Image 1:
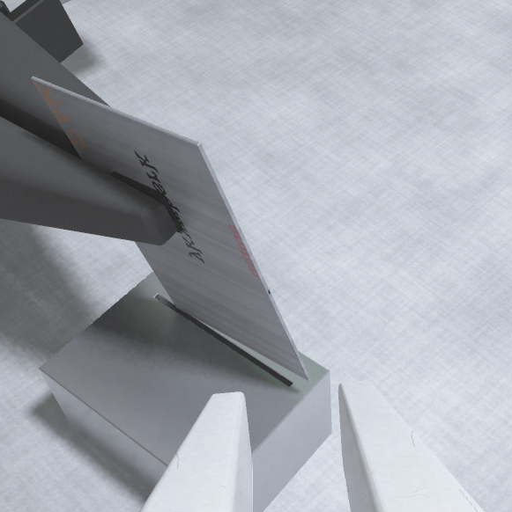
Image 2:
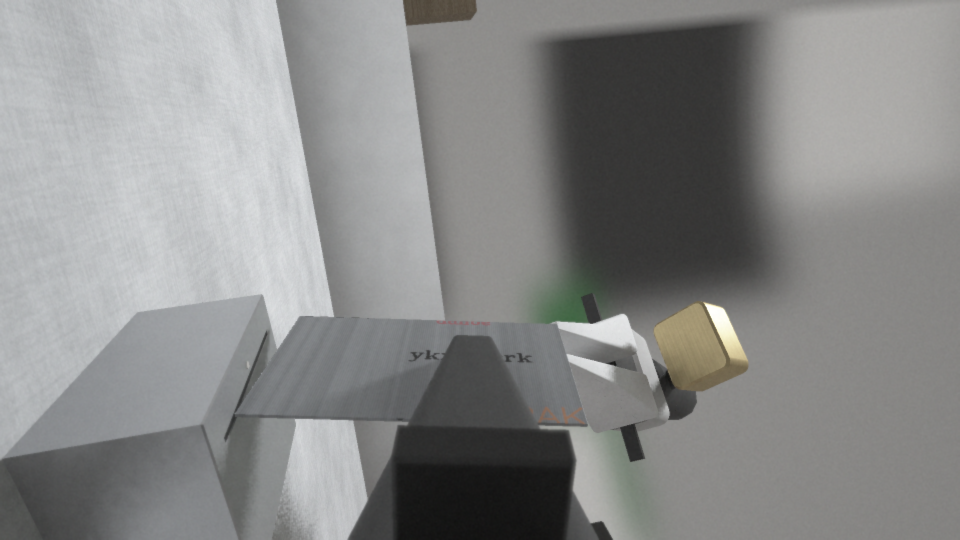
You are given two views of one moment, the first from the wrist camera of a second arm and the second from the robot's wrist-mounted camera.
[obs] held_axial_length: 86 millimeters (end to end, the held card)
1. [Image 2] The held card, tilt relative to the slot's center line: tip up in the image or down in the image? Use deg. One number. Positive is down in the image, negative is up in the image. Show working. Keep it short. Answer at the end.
Tip at (271, 358)
50 mm back along its center line: (446, 363)
If it were straight, that would be at (444, 330)
The difference has a component of 32.6 px down in the image
At about 3.43 px/mm, that's 32.6 / 3.43 = 9.5 mm
Its back end leans asin(9.5 / 50) = 11° that way, so its tip points up in the image
Answer: -11
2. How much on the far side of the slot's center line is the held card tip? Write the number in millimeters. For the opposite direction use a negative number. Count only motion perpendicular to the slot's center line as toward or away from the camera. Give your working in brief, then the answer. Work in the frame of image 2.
Image 2: tip at (271, 358), slot at (250, 377)
Image 1: tip at (240, 341), slot at (220, 338)
Let g be the gap along the axis, d the offset away from image 2's camera, and s the offset downward in image 2
s ≈ -4.2 mm
In image 2 it looks 6.3 mm out along the axis: 0.96 g + 0.28 d = 6.3
In image 1 it looks -2.2 mm out along the axis: 0.59 g - 0.79 d - 0.13 s = -2.2
Solving: g = 4.6 mm, d = 6.9 mm
Answer: 6.9
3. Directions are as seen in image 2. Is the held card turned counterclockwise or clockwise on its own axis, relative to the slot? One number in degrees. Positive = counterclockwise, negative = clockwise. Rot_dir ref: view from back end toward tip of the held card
0
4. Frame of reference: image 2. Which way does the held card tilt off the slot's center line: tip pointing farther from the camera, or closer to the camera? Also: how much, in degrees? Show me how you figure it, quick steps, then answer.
If it were straight, the held card would be seen about 76° from end-on
It's seen about 71° from end-on
Its back end leans 76 - 71 = 5° closer to the camera, so its tip points farther from the camera
Answer: farther, 5°
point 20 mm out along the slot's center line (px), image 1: (211, 296)
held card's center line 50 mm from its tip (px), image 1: (175, 226)
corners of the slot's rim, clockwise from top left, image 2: (266, 330), (267, 334), (227, 441), (225, 436)
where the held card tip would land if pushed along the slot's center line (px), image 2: (255, 361)
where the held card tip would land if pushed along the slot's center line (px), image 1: (241, 350)
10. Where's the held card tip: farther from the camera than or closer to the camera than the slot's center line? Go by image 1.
closer
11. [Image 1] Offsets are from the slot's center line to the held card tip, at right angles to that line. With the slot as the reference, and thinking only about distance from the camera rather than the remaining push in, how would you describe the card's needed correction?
Further from the camera
